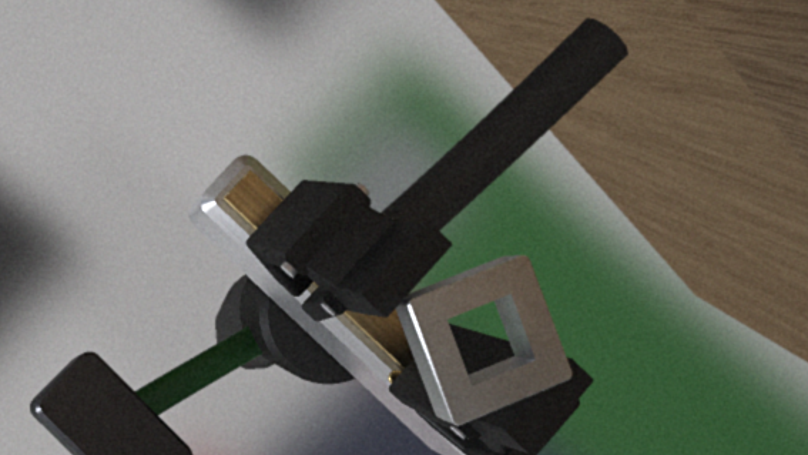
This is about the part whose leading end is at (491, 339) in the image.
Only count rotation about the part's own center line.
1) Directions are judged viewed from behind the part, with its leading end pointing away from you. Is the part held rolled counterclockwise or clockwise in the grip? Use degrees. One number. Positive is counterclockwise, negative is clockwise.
26

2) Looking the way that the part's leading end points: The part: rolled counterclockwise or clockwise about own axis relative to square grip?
counterclockwise
